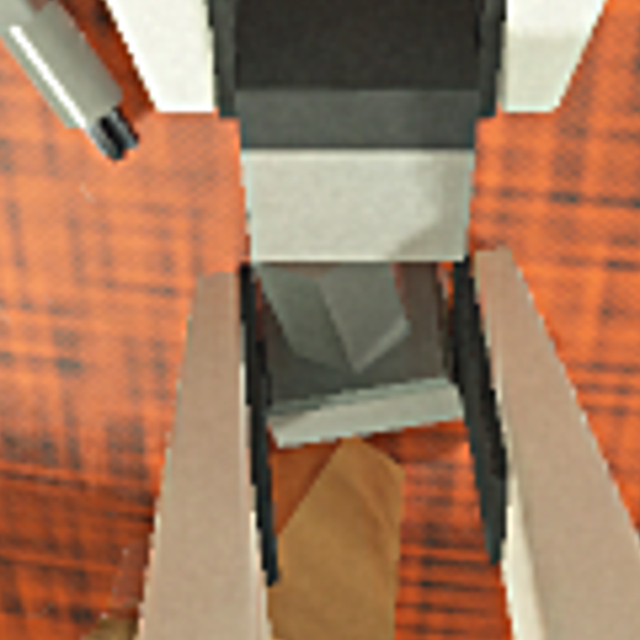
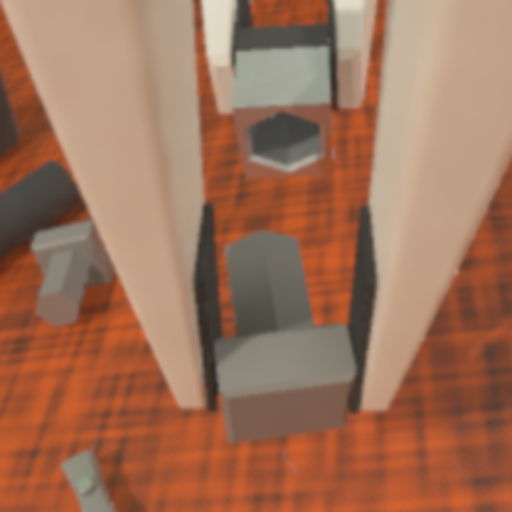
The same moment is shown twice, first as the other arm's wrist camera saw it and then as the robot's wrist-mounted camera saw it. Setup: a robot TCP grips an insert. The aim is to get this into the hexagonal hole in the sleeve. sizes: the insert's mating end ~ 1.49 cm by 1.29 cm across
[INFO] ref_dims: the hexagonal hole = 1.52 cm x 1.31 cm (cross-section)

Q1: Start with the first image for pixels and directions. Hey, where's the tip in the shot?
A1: (310, 214)

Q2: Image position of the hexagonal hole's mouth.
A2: (357, 162)

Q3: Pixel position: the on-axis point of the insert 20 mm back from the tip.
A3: (346, 306)

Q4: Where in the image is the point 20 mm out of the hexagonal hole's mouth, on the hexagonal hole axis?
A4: (358, 278)

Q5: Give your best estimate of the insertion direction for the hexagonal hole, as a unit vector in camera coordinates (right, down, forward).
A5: [0.01, -0.63, -0.77]

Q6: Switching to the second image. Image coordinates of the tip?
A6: (261, 254)

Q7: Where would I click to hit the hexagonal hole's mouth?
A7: (285, 142)

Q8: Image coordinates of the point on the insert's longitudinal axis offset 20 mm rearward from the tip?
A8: (277, 350)

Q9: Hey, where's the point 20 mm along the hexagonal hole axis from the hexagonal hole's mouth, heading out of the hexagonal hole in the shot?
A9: (283, 225)

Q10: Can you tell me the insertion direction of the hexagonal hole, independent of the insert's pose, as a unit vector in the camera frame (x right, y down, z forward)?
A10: [0.01, -0.90, 0.44]

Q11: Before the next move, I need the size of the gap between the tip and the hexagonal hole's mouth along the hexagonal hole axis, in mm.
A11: 20.5

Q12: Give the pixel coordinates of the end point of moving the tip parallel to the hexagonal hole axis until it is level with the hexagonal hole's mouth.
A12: (264, 170)

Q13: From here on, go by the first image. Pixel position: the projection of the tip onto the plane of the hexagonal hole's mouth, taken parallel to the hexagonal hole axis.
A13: (304, 91)

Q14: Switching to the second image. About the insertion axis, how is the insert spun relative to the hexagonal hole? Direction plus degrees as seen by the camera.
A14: CW 5°

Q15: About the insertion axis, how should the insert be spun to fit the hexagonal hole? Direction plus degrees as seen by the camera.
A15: CCW 5°

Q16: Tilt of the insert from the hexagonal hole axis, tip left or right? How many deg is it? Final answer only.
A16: 10° left

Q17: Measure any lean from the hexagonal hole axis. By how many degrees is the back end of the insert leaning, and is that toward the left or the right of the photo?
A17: 10°, toward the right.

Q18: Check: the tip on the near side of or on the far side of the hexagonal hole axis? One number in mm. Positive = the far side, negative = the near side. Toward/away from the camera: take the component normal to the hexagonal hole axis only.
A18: 8.0

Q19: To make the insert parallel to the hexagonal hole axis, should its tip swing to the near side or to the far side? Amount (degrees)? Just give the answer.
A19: 0°

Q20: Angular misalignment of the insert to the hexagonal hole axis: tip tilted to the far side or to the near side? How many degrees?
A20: 0°

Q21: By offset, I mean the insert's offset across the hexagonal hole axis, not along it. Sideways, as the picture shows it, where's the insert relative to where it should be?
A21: Too far left

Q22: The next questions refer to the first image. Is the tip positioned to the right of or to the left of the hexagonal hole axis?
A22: Left

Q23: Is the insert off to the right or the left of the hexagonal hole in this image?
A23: The left
